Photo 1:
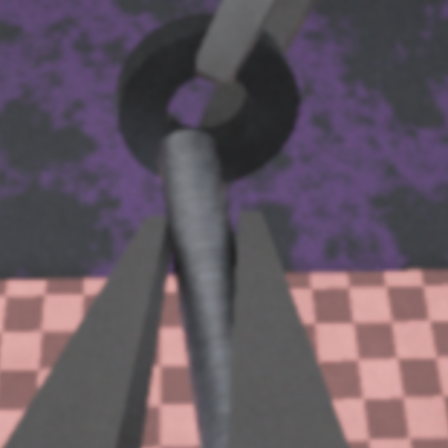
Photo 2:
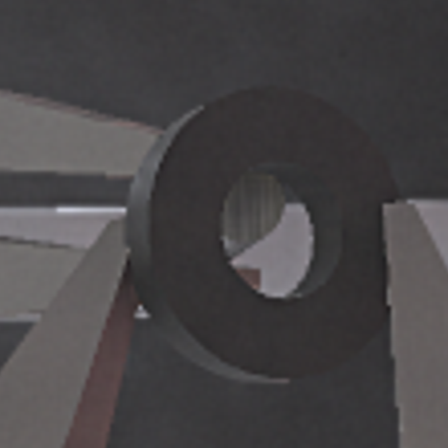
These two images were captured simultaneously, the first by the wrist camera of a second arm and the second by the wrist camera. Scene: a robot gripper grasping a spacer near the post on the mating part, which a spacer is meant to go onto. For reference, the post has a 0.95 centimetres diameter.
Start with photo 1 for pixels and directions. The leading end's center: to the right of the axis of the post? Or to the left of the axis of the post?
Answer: Right
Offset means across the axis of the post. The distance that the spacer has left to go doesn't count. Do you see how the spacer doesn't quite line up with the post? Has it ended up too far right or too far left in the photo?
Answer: It's ended up too far right.
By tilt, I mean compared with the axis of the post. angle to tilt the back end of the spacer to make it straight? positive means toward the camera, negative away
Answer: +17.0°
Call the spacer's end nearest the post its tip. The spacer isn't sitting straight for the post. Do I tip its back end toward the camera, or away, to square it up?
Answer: Toward
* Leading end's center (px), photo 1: (210, 112)
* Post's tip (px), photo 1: (186, 149)
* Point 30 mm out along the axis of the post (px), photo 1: (164, 20)
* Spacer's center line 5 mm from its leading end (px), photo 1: (206, 97)
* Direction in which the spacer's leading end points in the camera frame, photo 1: [0.16, 0.51, -0.84]
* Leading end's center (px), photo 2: (254, 236)
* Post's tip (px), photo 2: (243, 200)
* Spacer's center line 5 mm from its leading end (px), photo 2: (276, 230)
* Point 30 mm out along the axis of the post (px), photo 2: (295, 152)
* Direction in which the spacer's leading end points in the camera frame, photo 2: [-0.47, 0.25, 0.85]
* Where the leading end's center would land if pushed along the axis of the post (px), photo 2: (244, 244)
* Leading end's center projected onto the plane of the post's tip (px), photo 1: (217, 145)
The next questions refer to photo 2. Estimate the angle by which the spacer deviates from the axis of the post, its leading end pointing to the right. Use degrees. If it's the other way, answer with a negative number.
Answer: -17.1
